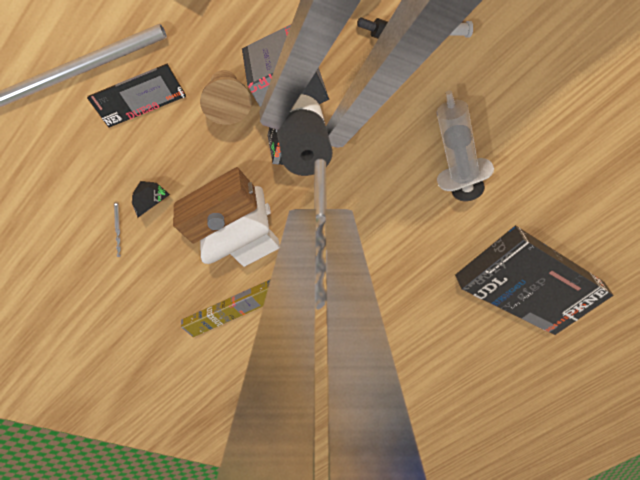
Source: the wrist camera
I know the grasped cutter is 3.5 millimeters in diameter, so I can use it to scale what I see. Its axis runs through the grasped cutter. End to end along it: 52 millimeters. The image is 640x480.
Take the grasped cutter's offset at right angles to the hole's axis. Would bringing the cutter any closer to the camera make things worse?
Yes

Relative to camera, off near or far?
Near

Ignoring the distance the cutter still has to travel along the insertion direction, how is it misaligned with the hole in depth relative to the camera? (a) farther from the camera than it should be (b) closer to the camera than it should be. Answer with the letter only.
b

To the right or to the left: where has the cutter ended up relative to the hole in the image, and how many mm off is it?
To the right, 3.3 mm

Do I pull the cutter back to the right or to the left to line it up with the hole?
left

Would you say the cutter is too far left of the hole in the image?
No

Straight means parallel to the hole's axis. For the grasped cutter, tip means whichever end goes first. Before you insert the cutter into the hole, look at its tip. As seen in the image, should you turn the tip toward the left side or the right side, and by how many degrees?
The left side, 9.1 degrees

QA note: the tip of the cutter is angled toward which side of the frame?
Right
